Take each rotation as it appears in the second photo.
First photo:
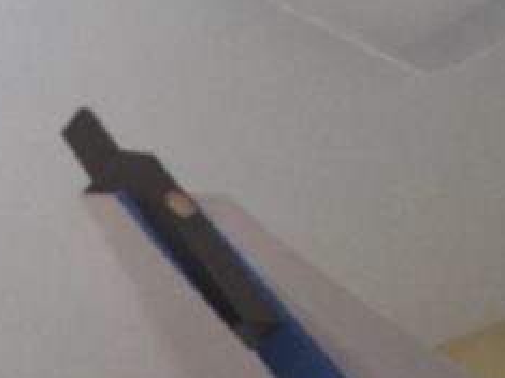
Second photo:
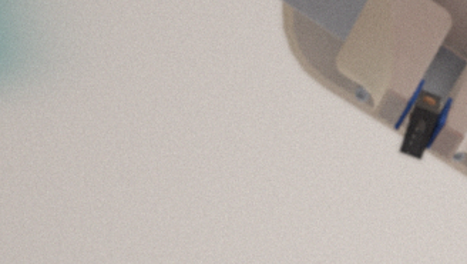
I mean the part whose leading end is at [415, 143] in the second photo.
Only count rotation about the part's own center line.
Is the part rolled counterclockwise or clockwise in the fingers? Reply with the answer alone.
counterclockwise
